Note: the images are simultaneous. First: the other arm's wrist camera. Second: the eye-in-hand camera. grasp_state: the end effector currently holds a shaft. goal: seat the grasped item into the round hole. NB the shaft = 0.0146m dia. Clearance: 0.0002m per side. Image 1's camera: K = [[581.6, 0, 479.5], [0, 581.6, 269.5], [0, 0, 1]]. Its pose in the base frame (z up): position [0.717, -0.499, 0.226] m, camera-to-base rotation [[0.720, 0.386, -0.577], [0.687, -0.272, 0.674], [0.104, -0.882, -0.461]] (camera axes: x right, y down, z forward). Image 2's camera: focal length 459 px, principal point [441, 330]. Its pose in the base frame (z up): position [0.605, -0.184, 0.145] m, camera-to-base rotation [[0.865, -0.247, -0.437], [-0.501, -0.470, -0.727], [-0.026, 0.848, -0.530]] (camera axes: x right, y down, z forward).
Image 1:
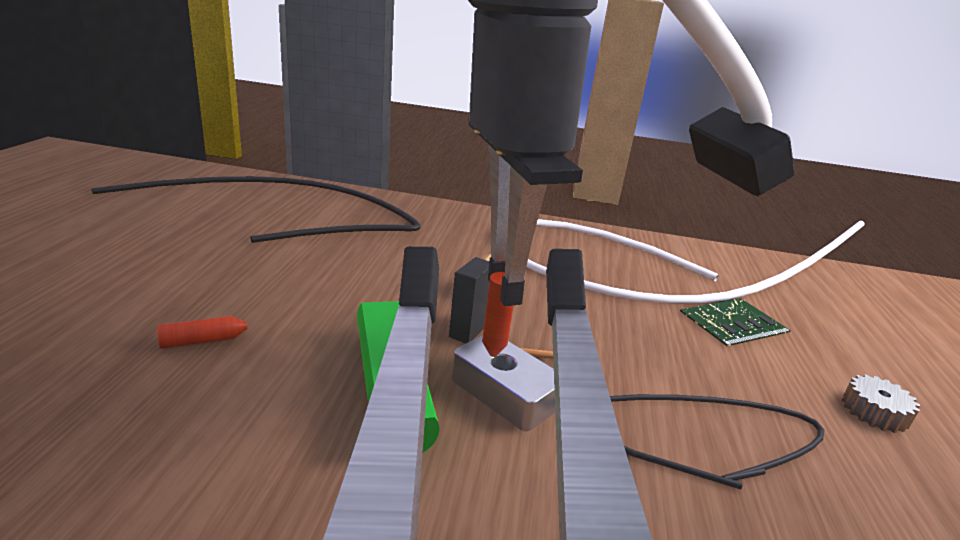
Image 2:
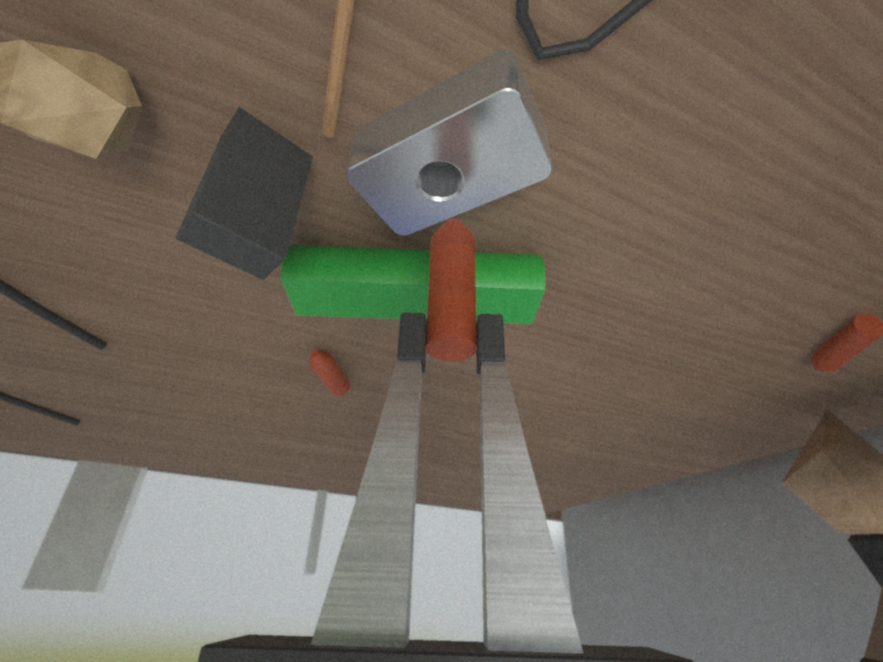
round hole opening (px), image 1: [503, 361]
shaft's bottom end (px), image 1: [493, 354]
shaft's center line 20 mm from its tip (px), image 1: [497, 325]
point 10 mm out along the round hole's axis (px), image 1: [505, 348]
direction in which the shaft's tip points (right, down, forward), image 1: [-0.10, 0.88, 0.46]
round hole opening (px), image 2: [439, 181]
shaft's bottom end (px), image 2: [453, 222]
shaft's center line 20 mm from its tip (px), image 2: [452, 268]
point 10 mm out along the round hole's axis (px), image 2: [439, 202]
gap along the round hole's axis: 0.98 cm
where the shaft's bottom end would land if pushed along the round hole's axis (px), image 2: [453, 202]
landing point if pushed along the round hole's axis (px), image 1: [491, 368]

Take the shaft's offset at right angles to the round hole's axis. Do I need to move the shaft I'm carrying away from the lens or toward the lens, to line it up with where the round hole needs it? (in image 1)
I need to move it away from the lens.

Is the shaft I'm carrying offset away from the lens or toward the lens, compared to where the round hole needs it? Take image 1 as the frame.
It's offset toward the lens.

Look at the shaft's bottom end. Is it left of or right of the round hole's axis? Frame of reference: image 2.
right
